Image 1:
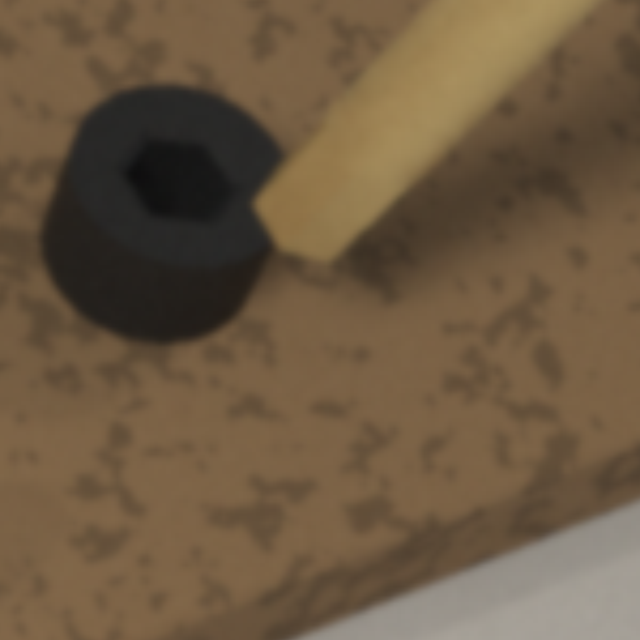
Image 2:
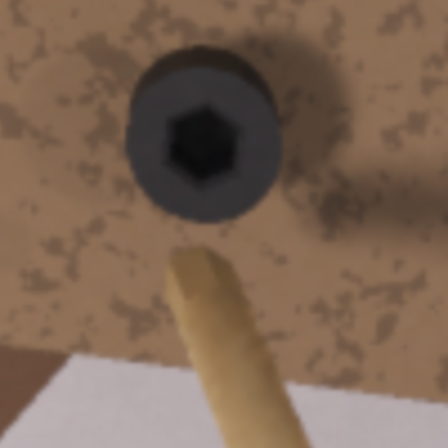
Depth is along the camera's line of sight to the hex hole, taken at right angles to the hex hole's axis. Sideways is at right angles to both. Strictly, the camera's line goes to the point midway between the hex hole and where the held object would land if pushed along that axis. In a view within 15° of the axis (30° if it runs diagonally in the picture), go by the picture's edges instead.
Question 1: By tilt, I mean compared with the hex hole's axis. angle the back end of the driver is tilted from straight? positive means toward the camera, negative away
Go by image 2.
-9.6°

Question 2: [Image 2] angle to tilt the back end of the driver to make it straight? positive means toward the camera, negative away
+9.6°

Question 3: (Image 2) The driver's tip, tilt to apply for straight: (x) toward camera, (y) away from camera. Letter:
y

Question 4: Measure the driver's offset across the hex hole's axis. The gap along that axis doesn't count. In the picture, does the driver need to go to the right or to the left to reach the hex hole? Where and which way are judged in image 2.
It needs to go to the right.

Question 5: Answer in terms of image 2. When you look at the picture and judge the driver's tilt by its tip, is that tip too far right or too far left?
The tip is too far left.

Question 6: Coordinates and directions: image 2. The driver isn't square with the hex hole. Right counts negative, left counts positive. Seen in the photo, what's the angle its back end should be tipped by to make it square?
10.4°

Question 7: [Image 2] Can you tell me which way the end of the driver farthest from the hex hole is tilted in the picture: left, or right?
Right

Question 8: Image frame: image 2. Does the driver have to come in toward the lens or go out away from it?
in
